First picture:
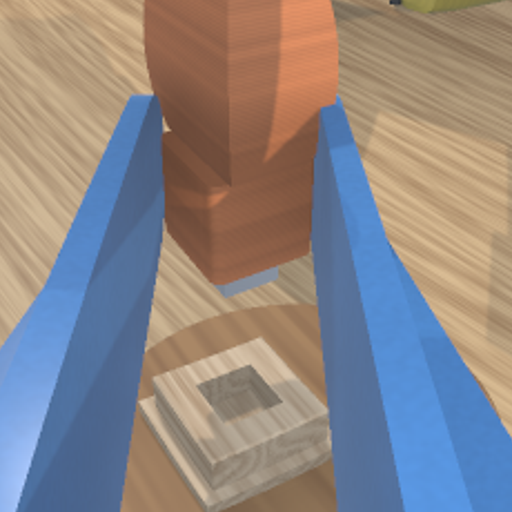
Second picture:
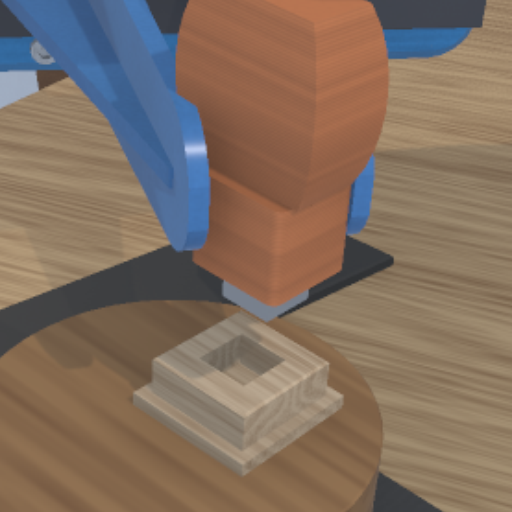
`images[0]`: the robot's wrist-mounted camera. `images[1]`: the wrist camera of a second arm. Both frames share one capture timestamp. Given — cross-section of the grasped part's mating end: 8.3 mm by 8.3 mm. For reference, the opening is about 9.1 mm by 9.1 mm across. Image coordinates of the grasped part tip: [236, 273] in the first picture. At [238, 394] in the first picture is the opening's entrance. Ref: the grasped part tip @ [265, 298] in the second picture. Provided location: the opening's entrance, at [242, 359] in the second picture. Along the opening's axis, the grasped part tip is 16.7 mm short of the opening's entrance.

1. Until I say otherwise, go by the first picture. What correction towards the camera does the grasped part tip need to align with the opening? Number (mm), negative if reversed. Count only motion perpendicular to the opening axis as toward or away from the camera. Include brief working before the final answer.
The first picture: tip at [236, 273], opening at [238, 394]
The second picture: tip at [265, 298], opening at [242, 359]
Let g be the gap along the axis, d the offset away from the first picture's camera, and s the offset to the right in the first picture
s ≈ 0.0 mm
In the first picture it looks 16.8 mm out along the axis: 0.67 g + 0.74 d = 16.8
In the second picture it looks 8.7 mm out along the axis: 0.79 g - 0.58 d - 0.21 s = 8.7
Solving: g = 16.6 mm, d = 7.6 mm
Answer: 7.6
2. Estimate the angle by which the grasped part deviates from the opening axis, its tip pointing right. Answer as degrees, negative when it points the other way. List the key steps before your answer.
Tip at [236, 273]
30 mm back along its center line: [234, 73]
If it were straight, that would be at [234, 74]
The difference has a component of 0.1 px right
At about 8.4 px/mm, that's 0.1 / 8.4 = 0.0 mm
Its tail end leans asin(0.0 / 30) = 0° that way
Answer: 0
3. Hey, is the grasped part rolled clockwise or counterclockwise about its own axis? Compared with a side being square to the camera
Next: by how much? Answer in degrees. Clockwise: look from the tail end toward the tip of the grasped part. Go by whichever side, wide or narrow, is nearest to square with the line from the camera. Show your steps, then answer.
Across its tip, its midline runs from [211, 282] to [261, 264]
Square to the camera, that would run from [208, 273] to [265, 273]
So it's rolled about 29° counterclockwise
Answer: 29° counterclockwise
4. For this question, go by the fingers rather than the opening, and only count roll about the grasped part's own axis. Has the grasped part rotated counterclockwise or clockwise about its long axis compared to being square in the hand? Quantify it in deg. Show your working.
Across its tip, its midline runs from [211, 282] to [261, 264]
Square in the fingers, that would run from [208, 273] to [265, 273]
So it's rolled about 30° counterclockwise
Answer: 30° counterclockwise
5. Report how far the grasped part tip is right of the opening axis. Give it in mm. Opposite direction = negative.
0.0
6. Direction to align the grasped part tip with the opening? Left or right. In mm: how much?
0.0 mm
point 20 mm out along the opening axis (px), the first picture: [237, 290]
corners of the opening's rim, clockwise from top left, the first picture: [195, 385], [250, 363], [283, 402], [226, 426]
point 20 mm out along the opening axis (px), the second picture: [249, 248]
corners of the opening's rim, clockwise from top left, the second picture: [199, 358], [241, 333], [285, 360], [243, 386]
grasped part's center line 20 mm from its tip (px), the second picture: [274, 173]
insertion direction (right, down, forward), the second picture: [-0.16, 0.80, 0.58]
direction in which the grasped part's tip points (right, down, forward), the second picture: [-0.16, 0.80, 0.58]
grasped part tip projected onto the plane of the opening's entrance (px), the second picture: [258, 390]
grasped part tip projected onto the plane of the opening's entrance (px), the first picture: [238, 357]
